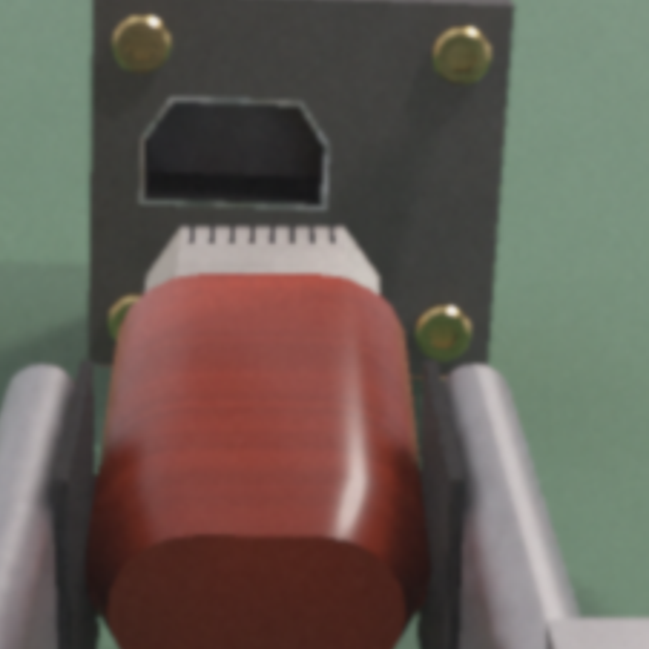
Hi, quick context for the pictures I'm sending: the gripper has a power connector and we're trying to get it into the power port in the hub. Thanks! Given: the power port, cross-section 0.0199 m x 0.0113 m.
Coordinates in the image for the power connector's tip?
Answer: (262, 286)
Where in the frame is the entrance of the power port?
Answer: (234, 153)
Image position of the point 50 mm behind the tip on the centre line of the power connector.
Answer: (257, 571)
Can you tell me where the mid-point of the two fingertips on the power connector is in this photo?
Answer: (258, 501)
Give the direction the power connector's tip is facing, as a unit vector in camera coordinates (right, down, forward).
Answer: [0.01, -0.44, 0.90]
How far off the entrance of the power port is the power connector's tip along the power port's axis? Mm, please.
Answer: Can't tell exactly from nearly end-on: roughly 50 to 77 mm. A look from the side would help.
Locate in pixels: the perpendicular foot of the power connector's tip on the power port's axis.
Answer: (227, 317)
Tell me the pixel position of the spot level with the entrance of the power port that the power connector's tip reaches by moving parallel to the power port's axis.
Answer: (261, 128)
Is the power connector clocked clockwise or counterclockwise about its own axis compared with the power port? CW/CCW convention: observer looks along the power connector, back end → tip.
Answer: Counterclockwise
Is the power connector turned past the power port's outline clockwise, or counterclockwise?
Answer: counterclockwise
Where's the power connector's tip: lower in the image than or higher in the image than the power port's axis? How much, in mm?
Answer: Higher, 2.8 mm
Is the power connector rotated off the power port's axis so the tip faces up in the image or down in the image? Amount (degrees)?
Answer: Up, 6°
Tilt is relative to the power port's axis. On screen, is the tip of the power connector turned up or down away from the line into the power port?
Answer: up
